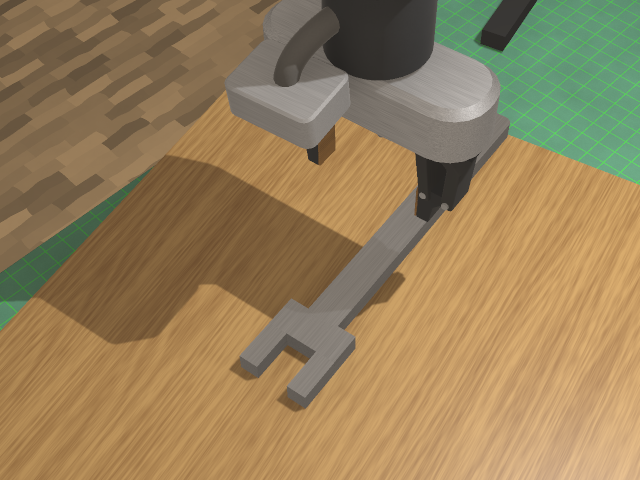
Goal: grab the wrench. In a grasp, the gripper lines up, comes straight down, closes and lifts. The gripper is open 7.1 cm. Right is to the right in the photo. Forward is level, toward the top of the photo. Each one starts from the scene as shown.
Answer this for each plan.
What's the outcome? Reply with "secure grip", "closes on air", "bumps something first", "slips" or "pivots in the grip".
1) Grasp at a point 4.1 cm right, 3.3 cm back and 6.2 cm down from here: bumps something first
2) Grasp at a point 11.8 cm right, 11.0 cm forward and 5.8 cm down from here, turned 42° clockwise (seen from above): closes on air
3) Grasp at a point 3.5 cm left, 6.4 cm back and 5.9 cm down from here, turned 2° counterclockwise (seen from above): pivots in the grip
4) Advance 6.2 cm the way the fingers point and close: secure grip
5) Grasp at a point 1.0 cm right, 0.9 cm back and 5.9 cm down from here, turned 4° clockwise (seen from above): secure grip
